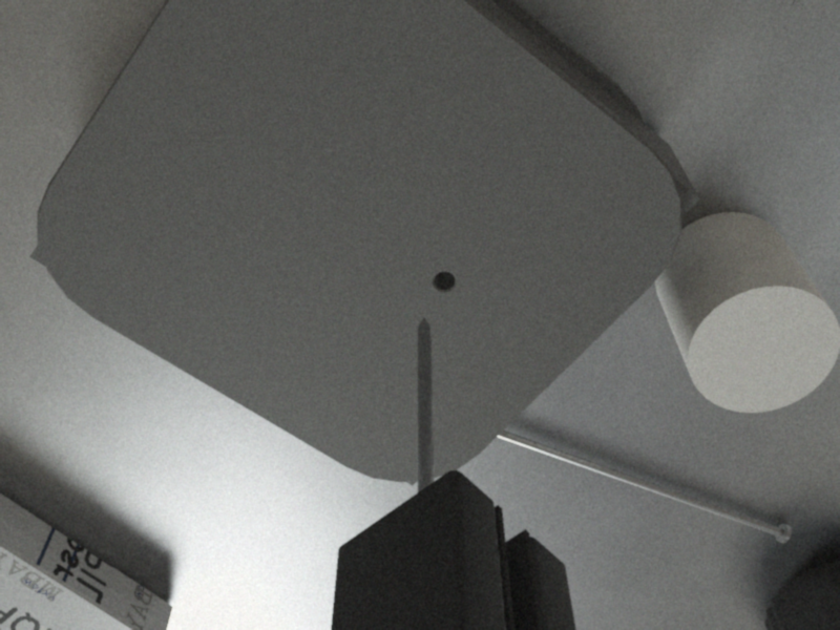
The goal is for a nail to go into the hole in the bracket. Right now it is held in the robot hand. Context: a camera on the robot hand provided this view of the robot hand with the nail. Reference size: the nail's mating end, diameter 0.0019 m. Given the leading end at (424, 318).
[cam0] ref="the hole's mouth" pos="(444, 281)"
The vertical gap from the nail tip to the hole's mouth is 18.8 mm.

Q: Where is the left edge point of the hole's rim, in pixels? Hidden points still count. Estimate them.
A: (433, 281)

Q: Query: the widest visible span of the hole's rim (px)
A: 21

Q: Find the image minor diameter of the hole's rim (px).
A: 19

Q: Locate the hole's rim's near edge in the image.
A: (444, 272)

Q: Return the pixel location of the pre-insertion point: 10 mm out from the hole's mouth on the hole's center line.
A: (446, 312)

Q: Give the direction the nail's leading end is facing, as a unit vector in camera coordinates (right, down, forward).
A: [0.00, -0.51, 0.86]

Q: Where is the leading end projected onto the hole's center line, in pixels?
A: (447, 343)

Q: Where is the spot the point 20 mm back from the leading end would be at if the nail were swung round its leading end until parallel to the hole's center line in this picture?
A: (425, 398)

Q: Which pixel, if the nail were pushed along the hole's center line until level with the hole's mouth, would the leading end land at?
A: (423, 258)

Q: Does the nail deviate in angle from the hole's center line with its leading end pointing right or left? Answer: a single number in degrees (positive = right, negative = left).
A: 0

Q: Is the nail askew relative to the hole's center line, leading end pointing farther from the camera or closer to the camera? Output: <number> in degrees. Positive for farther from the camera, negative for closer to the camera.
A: 0

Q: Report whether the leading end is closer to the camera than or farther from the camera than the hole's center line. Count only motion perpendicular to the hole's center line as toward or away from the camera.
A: Closer

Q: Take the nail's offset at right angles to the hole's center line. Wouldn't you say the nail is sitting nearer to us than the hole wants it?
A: Yes

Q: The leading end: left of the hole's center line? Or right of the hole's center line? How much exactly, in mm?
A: 3.3 mm left

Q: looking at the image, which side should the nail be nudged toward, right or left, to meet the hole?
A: right
